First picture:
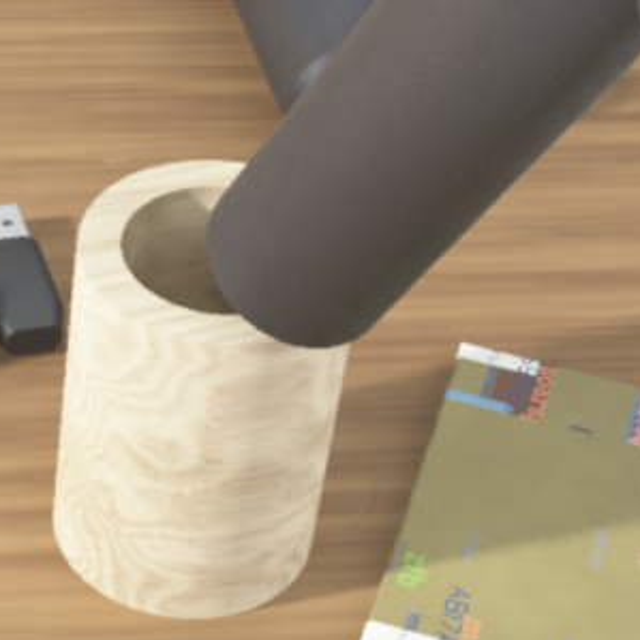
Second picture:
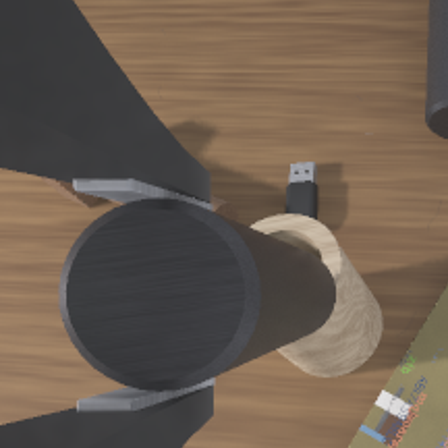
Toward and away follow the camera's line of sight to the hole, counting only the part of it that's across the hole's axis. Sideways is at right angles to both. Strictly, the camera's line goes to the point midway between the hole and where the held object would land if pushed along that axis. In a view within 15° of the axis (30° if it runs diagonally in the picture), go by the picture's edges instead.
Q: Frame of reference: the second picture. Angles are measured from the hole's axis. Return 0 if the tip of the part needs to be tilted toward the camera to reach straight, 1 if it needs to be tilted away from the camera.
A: 0

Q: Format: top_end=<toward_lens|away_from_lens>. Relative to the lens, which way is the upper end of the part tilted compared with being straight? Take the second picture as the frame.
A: top_end=toward_lens

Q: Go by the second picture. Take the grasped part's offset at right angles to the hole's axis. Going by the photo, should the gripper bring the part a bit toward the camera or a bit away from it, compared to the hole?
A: A bit away from the camera, 14.2 mm.

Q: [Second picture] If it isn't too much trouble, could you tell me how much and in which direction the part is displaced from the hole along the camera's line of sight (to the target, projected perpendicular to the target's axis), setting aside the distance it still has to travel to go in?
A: 14.2 mm toward the camera
